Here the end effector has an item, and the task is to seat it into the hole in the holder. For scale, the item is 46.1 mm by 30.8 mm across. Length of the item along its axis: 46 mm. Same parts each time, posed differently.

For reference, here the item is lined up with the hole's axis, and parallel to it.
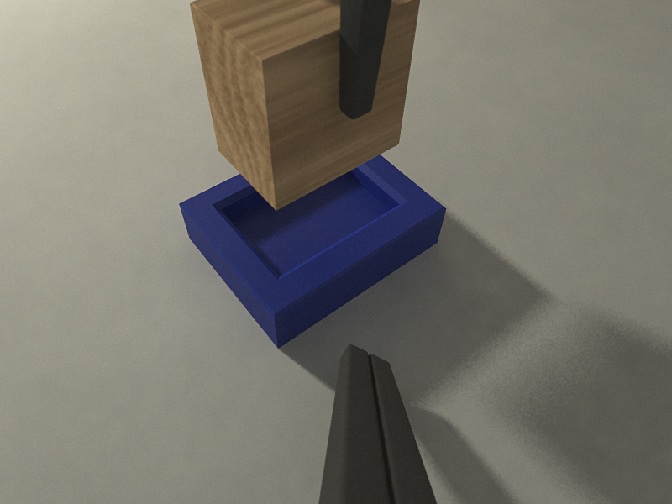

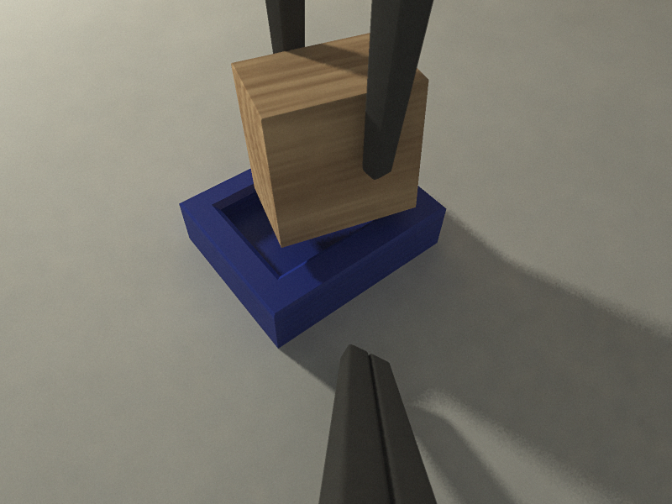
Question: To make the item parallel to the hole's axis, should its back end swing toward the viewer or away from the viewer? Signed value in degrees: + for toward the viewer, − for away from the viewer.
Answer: 4.4
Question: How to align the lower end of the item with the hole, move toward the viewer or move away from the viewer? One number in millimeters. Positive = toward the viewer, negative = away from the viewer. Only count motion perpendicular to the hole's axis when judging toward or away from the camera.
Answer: -1.5
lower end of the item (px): (333, 197)
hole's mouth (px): (310, 203)
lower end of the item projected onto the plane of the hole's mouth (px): (332, 206)

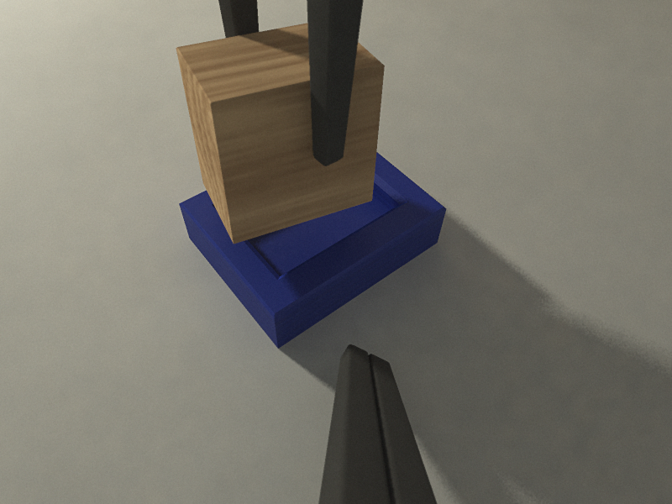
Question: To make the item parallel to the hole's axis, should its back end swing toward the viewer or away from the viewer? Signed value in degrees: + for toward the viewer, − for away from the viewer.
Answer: 5.6
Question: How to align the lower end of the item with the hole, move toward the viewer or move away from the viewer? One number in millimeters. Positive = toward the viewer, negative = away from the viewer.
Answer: -4.3
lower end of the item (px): (286, 192)
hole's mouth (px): (310, 203)
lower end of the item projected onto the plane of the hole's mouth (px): (288, 213)

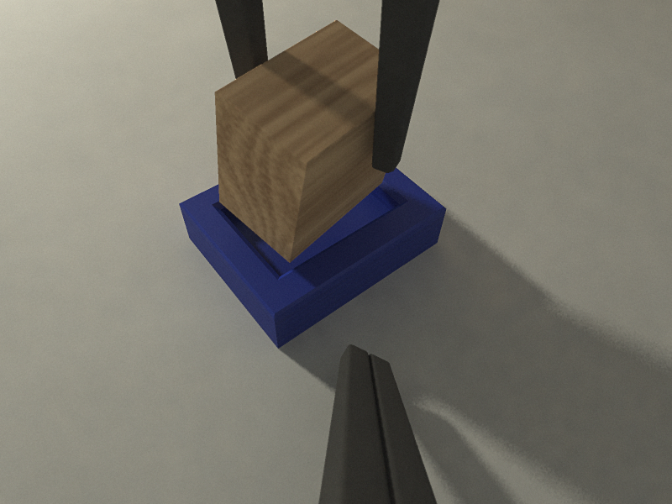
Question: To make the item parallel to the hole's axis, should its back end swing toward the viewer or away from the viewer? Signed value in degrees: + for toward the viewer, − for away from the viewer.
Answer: -7.3
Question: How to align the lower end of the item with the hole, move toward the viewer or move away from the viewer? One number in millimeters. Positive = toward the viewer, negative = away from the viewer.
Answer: -1.6
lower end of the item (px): (303, 192)
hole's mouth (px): (310, 203)
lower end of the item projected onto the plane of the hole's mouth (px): (304, 206)

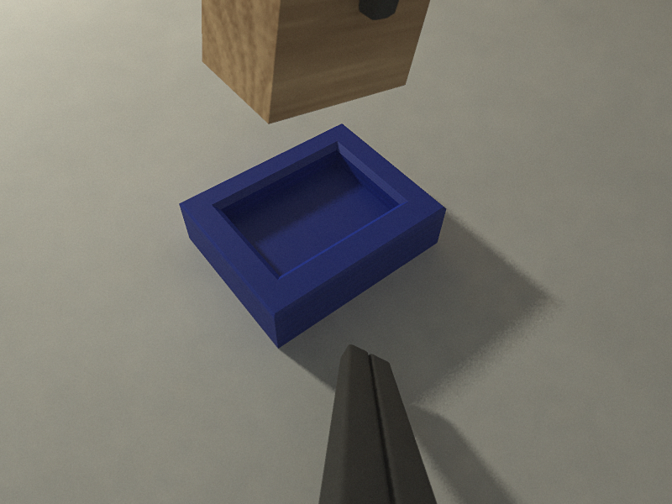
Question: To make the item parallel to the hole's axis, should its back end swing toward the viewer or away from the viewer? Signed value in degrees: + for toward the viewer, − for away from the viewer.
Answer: 5.0
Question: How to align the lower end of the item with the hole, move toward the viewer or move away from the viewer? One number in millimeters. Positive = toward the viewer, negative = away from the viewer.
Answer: 0.5
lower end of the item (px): (307, 74)
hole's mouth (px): (310, 203)
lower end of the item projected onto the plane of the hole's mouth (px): (310, 201)

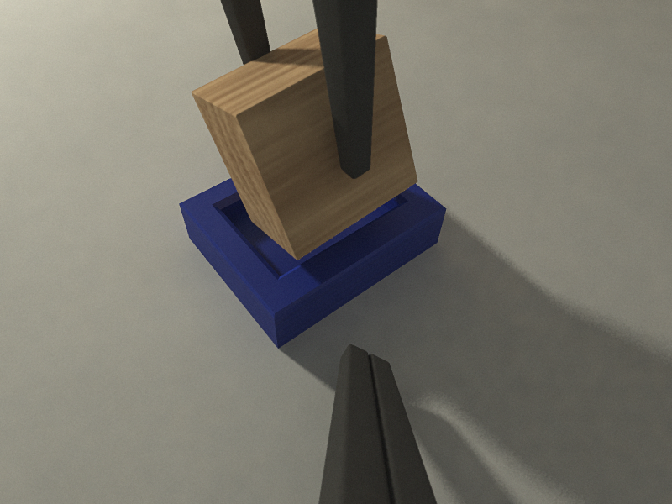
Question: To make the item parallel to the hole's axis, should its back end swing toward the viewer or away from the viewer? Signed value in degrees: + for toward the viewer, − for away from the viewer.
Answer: 12.9
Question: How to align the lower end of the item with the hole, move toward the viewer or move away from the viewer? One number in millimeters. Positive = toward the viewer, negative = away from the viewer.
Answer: -8.4
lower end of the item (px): (332, 202)
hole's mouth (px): (310, 203)
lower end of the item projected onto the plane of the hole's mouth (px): (332, 221)

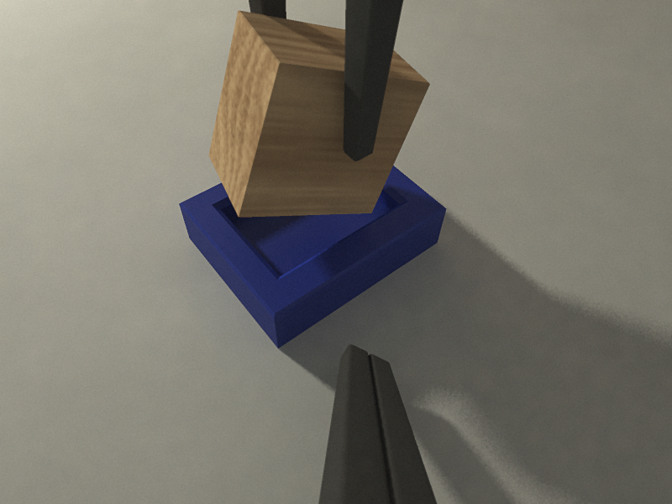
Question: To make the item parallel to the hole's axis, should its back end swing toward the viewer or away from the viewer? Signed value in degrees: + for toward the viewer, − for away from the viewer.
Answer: 11.3
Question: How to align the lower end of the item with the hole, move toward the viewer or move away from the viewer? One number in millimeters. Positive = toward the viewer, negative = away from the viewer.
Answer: -2.6
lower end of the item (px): (291, 185)
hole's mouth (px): (310, 203)
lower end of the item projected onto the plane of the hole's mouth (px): (292, 209)

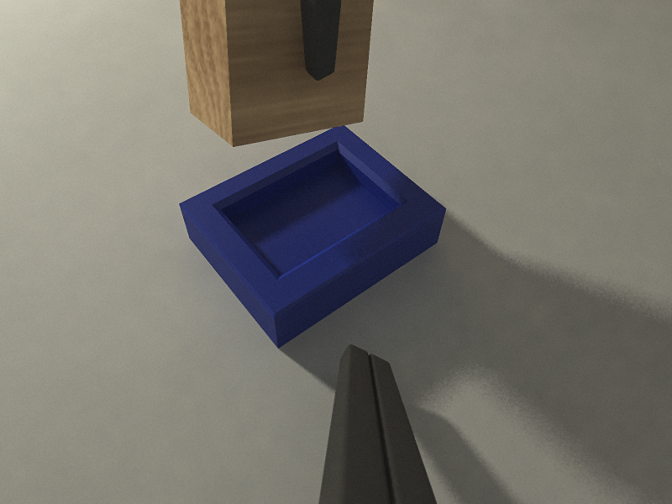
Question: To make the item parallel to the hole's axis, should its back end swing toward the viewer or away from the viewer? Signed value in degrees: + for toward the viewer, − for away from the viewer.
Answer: 18.1
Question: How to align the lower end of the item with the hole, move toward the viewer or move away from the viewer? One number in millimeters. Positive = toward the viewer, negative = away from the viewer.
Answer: 14.4
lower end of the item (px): (277, 118)
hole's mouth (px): (310, 203)
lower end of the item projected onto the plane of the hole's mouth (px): (281, 174)
